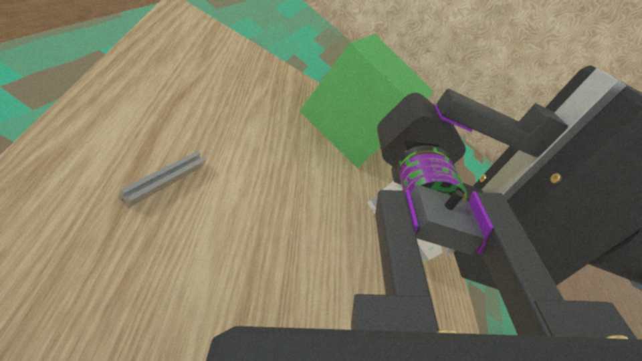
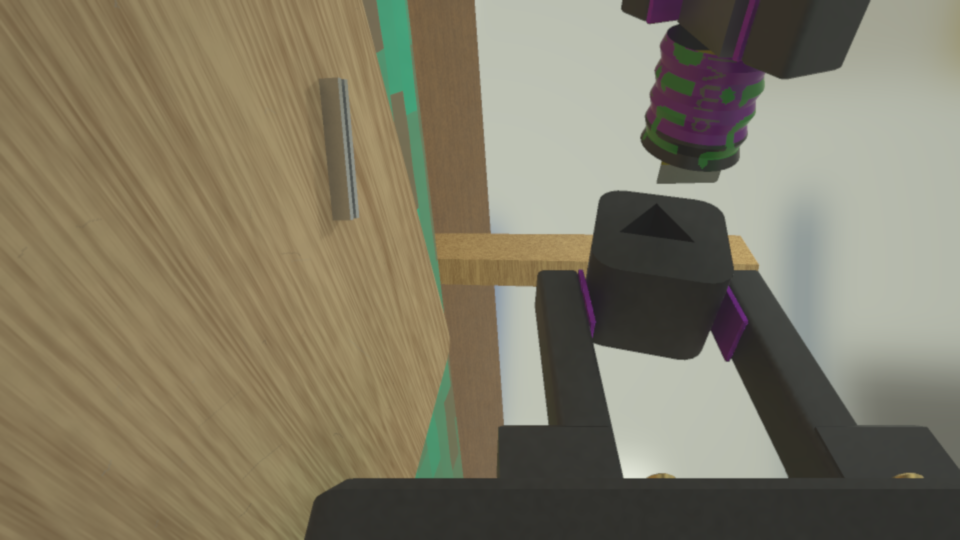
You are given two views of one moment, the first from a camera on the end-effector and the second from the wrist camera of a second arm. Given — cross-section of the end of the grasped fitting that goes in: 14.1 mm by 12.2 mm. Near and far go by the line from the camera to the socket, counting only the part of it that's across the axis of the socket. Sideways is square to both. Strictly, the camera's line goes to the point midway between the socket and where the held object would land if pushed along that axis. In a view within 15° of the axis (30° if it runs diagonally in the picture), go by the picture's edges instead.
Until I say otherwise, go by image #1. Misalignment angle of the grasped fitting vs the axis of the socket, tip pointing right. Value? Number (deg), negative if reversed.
0
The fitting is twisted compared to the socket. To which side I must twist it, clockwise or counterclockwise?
Clockwise
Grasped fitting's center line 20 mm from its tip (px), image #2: [703, 90]
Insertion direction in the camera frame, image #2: [0.00, 0.76, 0.65]
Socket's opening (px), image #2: [656, 225]
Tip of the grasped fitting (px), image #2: [680, 174]
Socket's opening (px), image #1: [418, 151]
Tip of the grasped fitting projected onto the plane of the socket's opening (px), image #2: [668, 216]
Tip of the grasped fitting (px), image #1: [421, 156]
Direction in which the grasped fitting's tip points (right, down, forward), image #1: [0.03, -0.62, 0.78]
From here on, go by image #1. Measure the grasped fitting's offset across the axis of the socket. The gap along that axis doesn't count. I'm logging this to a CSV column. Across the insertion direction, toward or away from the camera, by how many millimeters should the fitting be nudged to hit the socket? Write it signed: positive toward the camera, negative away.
-5.4
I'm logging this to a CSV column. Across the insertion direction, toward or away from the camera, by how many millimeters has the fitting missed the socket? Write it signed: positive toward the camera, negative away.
5.4
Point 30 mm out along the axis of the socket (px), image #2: [688, 105]
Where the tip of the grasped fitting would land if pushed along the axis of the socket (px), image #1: [416, 142]
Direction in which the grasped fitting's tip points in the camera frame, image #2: [0.00, 0.76, 0.65]
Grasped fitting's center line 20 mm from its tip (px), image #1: [431, 184]
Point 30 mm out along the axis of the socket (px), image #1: [432, 191]
